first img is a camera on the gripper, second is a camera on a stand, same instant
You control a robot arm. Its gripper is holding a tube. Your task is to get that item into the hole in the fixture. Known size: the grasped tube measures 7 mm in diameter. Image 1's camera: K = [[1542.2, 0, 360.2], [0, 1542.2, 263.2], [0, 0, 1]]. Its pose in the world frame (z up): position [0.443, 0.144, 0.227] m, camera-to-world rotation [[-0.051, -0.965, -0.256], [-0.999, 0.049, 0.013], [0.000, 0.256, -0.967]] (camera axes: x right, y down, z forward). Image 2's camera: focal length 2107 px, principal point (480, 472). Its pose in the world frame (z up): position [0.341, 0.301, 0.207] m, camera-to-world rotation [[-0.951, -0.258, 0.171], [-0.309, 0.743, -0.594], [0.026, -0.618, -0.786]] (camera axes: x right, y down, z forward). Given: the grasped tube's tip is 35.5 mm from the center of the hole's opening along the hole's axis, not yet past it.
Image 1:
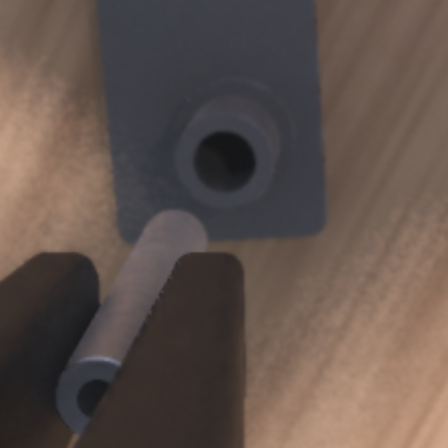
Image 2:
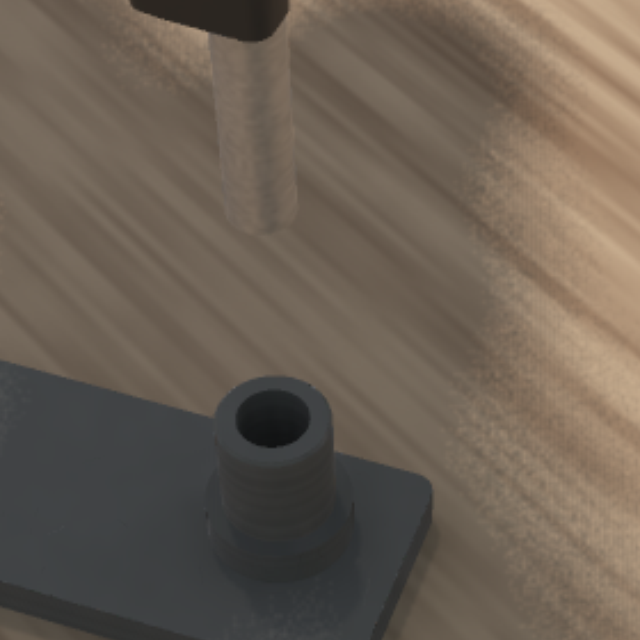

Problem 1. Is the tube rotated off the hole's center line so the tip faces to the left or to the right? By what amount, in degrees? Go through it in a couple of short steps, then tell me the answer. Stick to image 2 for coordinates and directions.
Tip at (261, 209)
10 mm back along its center line: (255, 132)
If it were straight, that would be at (255, 132)
The difference has a component of 0.0 px to the right
At about 10.75 px/mm, that's 0.0 / 10.75 = 0.0 mm
Its back end leans asin(0.0 / 10) = 0° that way
So: 0°
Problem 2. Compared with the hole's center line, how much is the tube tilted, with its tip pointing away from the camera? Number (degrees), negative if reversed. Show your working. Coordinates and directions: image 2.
If it were straight, the tube would be seen about 45° from end-on
It's seen about 45° from end-on
Its back end leans 45 - 45 = 0°
So: 0
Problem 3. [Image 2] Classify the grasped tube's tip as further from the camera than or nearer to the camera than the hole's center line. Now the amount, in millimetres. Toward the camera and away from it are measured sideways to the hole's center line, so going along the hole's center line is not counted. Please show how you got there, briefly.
Image 2: tip at (261, 209), hole at (272, 418)
Image 1: tip at (175, 240), hole at (224, 161)
Let g be the gap along the axis, d the offset away from image 2's camera, and s the offset to the right in image 2
s ≈ 0.5 mm
In image 2 it looks 20.3 mm out along the axis: 0.64 g + 0.77 d = 20.3
In image 1 it looks 10.2 mm out along the axis: 0.21 g - 0.78 d + 0.6 s = 10.2
Solving: g = 35.5 mm, d = -3.1 mm
So: 3.1 mm nearer
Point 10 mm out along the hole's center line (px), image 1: (217, 177)
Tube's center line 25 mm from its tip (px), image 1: (144, 304)
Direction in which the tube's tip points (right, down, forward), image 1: [0.00, -0.26, 0.97]
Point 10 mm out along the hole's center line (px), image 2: (268, 359)
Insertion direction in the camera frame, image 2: [-0.03, 0.62, 0.79]
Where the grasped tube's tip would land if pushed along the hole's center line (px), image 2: (279, 439)
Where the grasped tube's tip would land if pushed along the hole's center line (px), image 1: (206, 176)
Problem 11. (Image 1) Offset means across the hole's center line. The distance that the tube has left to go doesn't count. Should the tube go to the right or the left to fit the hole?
It should go to the right.
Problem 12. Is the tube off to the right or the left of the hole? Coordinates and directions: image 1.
It's off to the left.
